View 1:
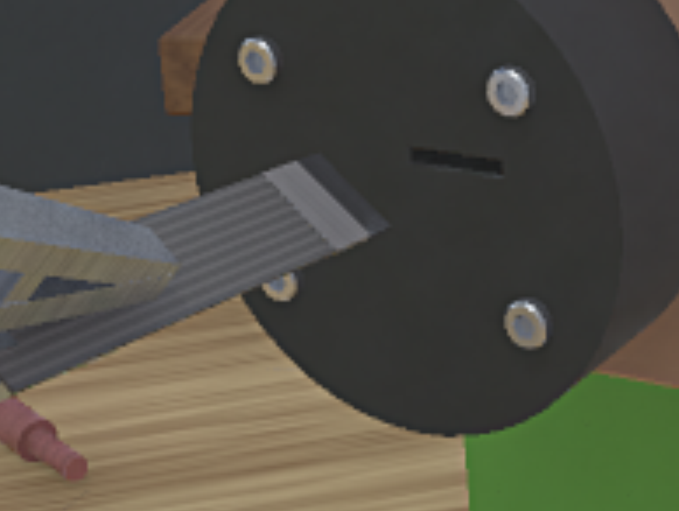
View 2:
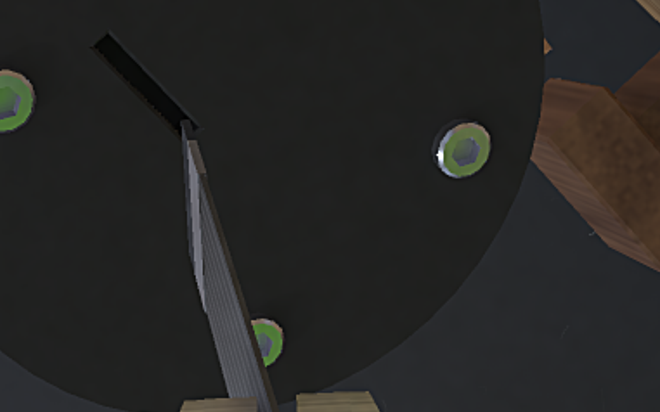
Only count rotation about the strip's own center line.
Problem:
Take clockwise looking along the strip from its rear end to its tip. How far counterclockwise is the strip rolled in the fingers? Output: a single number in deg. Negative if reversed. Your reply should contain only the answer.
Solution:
-1
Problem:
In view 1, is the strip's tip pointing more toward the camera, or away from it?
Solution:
Away
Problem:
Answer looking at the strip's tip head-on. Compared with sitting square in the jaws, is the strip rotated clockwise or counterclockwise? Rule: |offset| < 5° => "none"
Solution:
none
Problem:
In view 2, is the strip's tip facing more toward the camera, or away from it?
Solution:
Away
